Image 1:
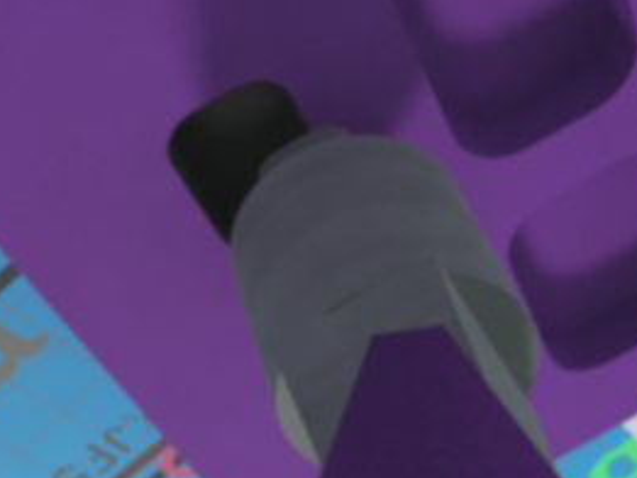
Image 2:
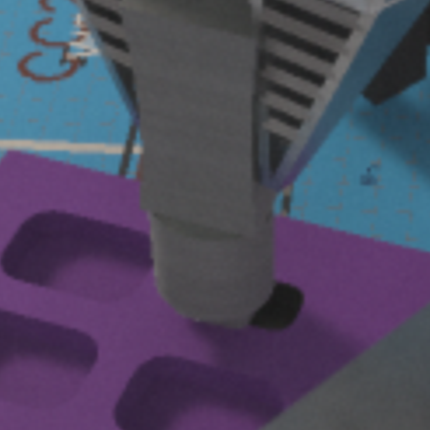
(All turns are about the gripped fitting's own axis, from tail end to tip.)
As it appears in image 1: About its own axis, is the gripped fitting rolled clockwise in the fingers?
No
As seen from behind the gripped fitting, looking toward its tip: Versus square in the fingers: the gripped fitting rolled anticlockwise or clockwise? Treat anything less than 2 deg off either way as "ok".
Anticlockwise
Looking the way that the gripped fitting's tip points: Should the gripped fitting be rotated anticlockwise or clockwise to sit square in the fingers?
Clockwise
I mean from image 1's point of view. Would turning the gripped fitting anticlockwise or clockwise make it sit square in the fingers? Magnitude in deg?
Clockwise, 18 deg
